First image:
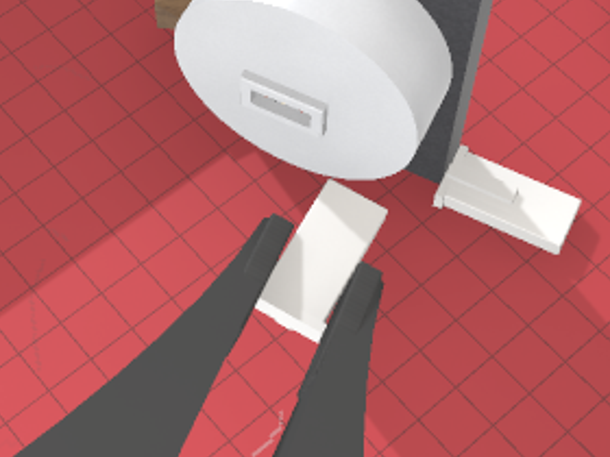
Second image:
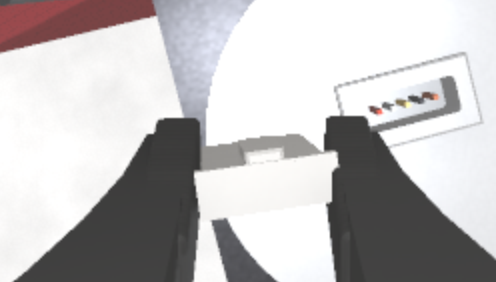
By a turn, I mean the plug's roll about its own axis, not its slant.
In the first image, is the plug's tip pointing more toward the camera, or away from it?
away
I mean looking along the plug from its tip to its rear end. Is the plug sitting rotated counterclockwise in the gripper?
no
